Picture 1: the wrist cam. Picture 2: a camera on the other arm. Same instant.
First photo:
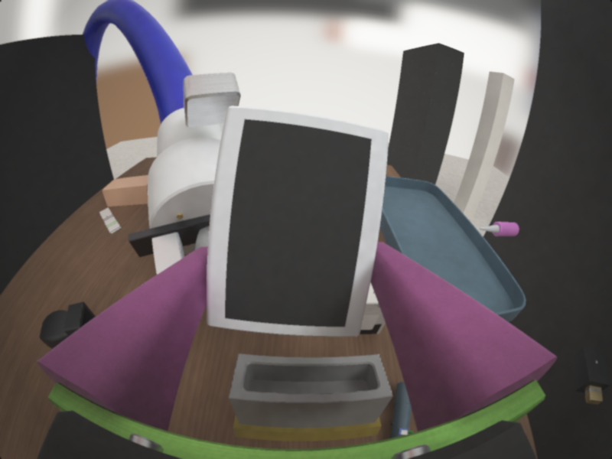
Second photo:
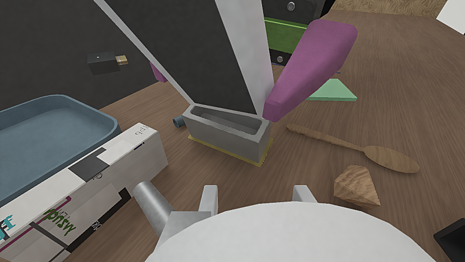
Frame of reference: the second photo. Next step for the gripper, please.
Swing the held drive's back end 13° right and 10° away from the camera, pivoting on its leading end. Roll it 4° clockwise, as seen from its back end. Shift the held drive 6 mm left and 14 mm away from the camera. Then push it straight in.

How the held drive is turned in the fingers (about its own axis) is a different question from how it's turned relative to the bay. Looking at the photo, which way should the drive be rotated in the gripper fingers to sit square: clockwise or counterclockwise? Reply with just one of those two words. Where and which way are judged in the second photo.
clockwise
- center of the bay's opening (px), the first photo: (311, 378)
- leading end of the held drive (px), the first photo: (284, 326)
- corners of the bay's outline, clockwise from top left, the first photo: (247, 362), (372, 362), (379, 388), (242, 389)
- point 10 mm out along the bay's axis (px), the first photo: (313, 366)
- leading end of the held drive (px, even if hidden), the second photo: (230, 102)
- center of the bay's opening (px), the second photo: (224, 116)
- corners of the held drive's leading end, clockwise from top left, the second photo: (198, 88), (276, 100), (269, 119), (191, 104)
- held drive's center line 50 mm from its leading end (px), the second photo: (195, 40)
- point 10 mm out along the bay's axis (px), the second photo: (222, 107)
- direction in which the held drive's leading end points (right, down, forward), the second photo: [0.29, 0.40, 0.87]
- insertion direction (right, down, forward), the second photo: [0.10, 0.60, 0.79]
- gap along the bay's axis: 27 mm
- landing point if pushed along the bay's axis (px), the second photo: (234, 127)
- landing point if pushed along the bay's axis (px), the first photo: (284, 365)
